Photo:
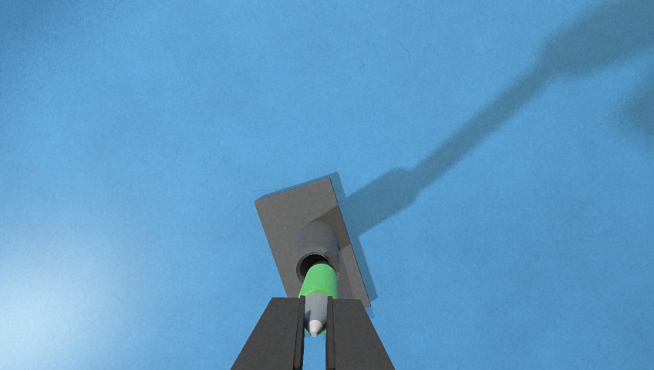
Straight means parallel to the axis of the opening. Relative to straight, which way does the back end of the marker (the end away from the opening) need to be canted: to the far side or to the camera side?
Far side
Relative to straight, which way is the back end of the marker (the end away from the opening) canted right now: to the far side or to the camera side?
Camera side
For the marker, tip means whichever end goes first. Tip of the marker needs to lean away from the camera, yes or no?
No
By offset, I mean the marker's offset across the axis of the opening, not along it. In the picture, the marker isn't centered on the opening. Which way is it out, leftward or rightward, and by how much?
Rightward, 3.4 mm
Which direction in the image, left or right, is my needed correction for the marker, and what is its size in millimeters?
Left, 3.4 mm
